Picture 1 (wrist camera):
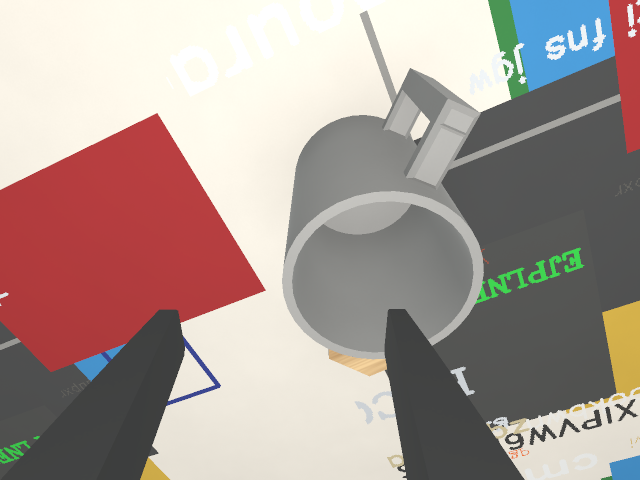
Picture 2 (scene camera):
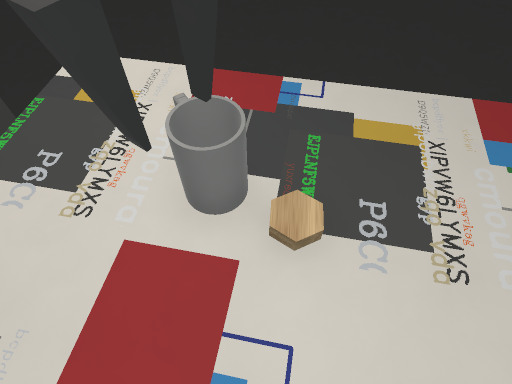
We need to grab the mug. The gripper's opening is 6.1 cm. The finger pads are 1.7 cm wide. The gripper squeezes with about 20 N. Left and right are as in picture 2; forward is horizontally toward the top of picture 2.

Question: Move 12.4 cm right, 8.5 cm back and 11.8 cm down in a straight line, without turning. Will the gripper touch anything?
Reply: Yes.
